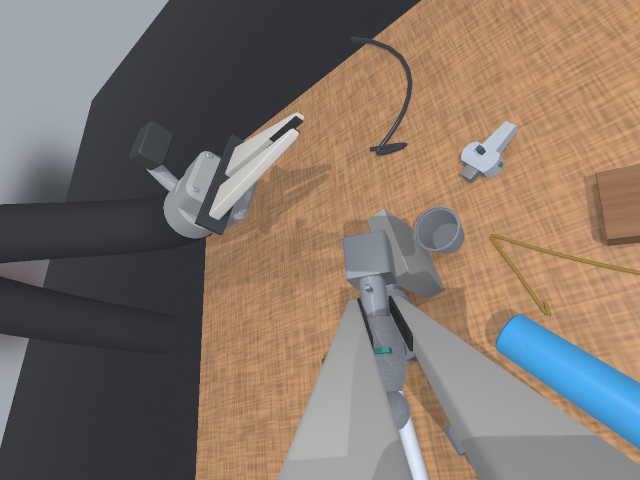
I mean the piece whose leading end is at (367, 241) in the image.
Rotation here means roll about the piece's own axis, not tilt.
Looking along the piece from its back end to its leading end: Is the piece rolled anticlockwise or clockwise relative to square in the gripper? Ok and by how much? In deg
Anticlockwise, 18°

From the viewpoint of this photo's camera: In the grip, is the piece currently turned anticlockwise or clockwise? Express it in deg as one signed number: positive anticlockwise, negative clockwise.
18
